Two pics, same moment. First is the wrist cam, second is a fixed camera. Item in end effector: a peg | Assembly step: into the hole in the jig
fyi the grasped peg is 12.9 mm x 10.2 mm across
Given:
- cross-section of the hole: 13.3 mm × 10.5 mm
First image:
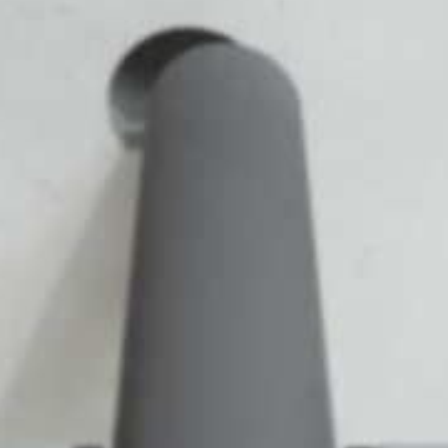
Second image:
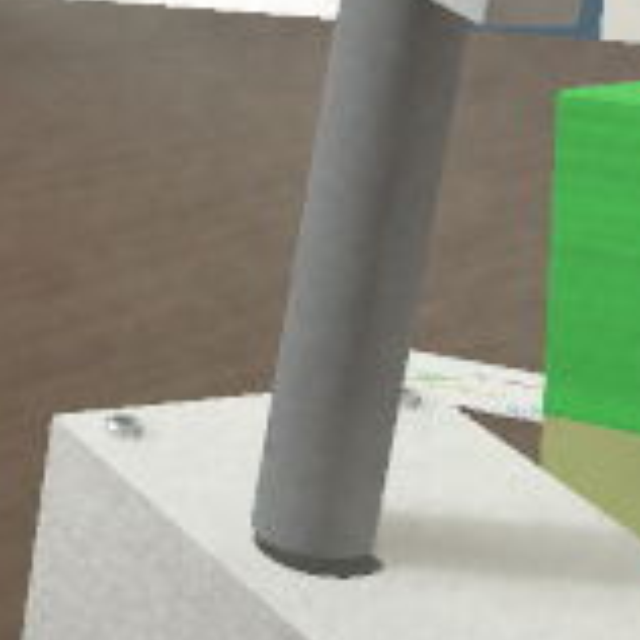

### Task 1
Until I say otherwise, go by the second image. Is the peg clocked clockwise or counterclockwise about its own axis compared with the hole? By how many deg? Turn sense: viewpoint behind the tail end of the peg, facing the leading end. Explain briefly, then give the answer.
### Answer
Across its leading end, its midline runs from (271, 534) to (356, 525)
Matched to the hole, that would run from (271, 534) to (356, 524)
So it's rolled about 1° clockwise
Answer: Clockwise, 1 degree
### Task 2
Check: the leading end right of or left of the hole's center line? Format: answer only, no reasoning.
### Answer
Left
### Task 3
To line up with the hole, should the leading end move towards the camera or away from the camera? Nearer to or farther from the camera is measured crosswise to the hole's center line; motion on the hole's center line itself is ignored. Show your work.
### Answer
The second image: leading end at (314, 529), hole at (322, 546)
The first image: leading end at (223, 116), hole at (187, 105)
Let g be the gap along the axis, d the offset away from the second image's camera, and s the offset to the right in the second image
s ≈ -1.0 mm
In the second image it looks 1.5 mm out along the axis: 0.91 g + 0.42 d = 1.5
In the first image it looks 3.1 mm across the axis (right is positive): 0.84 d - 0.54 s = 3.1
Solving: g = 0.2 mm, d = 3.0 mm
Answer: Towards
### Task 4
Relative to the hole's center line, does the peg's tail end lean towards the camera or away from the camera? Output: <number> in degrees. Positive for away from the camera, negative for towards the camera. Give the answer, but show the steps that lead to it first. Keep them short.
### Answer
Leading end at (314, 529)
50 mm back along its center line: (398, 51)
If it were straight, that would be at (393, 52)
The difference has a component of 1.8 px away from the camera
At about 2.75 px/mm, that's 1.8 / 2.75 = 0.7 mm
Its tail end leans asin(0.7 / 50) = 1° that way, so its leading end points towards the camera
Answer: 1
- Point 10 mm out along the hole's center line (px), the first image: (184, 150)
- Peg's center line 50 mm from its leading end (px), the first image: (223, 429)
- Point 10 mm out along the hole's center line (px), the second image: (337, 453)
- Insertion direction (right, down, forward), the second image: [-0.15, 0.95, 0.27]
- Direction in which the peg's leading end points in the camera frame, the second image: [-0.16, 0.95, 0.25]
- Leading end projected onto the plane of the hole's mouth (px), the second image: (314, 531)
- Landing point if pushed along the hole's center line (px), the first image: (223, 115)
